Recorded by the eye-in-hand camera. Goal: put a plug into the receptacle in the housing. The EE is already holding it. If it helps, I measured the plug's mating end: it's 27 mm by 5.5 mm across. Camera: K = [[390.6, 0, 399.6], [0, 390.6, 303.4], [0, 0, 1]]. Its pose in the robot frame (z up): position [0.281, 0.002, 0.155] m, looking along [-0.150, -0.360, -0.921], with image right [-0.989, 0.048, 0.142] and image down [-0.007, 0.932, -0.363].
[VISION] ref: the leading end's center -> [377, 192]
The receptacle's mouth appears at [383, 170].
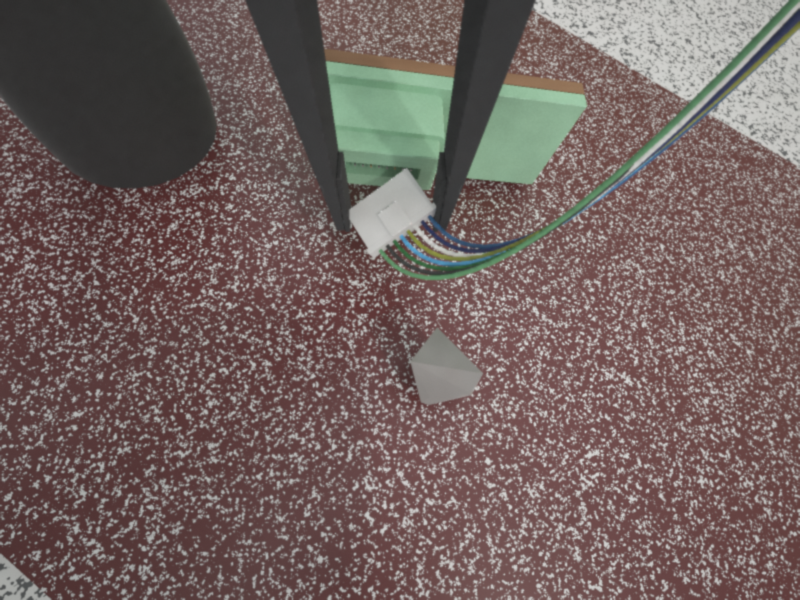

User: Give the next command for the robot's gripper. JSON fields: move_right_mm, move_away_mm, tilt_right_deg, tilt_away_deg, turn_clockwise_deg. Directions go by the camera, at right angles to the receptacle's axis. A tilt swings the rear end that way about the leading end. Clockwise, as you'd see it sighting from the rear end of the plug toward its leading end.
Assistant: {"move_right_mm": 1.9, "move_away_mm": -0.8, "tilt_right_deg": -32, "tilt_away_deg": -6, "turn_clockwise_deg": 25}
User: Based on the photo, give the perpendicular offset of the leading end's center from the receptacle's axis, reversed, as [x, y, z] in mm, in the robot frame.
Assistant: [-1.8, 0.1, 1.0]
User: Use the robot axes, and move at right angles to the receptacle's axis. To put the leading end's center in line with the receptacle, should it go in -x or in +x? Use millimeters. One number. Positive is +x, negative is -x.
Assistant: -1.8
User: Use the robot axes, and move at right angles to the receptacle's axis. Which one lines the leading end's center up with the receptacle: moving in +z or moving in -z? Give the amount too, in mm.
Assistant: +z, 1.0 mm
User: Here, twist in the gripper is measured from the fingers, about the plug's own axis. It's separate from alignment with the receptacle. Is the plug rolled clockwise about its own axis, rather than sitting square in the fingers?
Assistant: No
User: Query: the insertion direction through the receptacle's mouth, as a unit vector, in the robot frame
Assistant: [-0.05, -1.00, 0.00]
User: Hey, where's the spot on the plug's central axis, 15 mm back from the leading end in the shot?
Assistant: [399, 225]
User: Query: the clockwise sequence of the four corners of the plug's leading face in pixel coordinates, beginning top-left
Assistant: [345, 211], [406, 167], [409, 173], [350, 216]
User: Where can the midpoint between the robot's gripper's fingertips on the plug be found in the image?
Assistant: [391, 219]
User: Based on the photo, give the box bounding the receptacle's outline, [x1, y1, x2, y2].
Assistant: [345, 161, 421, 179]
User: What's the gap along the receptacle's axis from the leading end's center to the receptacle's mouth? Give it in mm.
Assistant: 9.3 mm
